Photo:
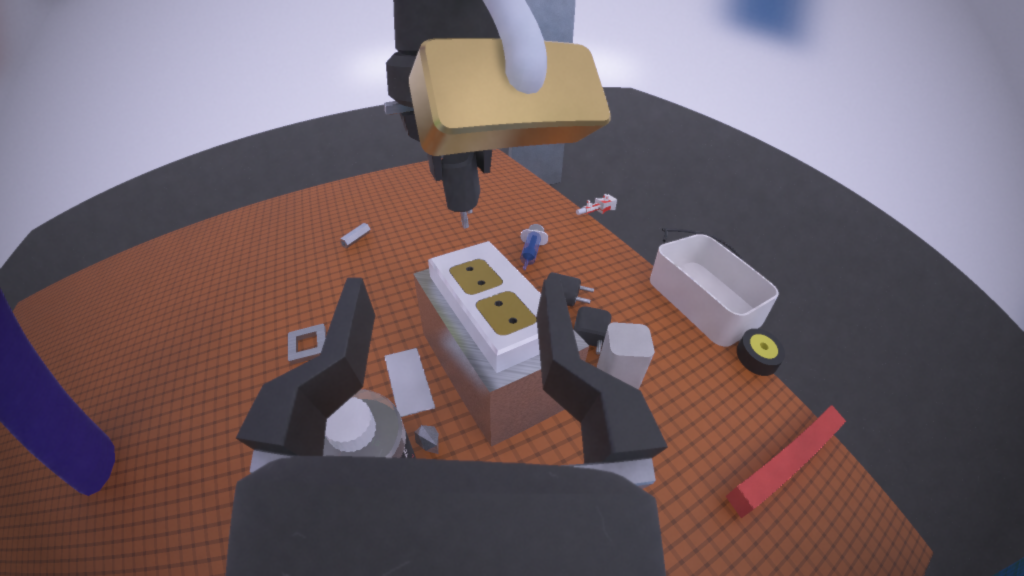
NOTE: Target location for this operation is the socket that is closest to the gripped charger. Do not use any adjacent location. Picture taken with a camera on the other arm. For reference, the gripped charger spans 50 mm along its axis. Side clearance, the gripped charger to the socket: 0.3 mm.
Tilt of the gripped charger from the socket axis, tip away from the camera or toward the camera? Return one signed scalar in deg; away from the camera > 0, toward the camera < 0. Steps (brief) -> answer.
If it were straight, the gripped charger would be seen about 60° from end-on
It's seen about 58° from end-on
Its top leans 60 - 58 = 2° toward the camera, so its tip points away from the camera
Answer: 2
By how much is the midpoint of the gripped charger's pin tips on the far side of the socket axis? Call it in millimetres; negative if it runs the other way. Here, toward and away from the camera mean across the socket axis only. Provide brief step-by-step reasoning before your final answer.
Tip at (467, 219), socket at (475, 275)
Gap along the axis ≈ 41.8 mm
Pushed straight in, it lands at (469, 267)
Its miss has a component of 8.2 px away from the camera
Scale that way ≈ 0.81 px/mm
Offset = 8.2 / 0.81 = 10.1 mm
Answer: 10.1
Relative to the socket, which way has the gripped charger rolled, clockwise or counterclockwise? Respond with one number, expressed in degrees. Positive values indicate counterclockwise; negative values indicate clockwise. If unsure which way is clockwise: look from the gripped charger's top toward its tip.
-34
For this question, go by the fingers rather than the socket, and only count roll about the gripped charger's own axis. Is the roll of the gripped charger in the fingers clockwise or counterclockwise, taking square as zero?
Clockwise
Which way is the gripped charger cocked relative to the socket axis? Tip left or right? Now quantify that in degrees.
Right, 6°
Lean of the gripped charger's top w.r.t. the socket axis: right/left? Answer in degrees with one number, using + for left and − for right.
6
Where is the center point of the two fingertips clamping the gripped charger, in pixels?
(459, 171)
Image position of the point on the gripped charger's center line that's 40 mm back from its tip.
(459, 168)
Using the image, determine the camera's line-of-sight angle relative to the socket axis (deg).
52°
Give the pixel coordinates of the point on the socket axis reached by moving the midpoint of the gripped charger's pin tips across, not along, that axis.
(473, 226)
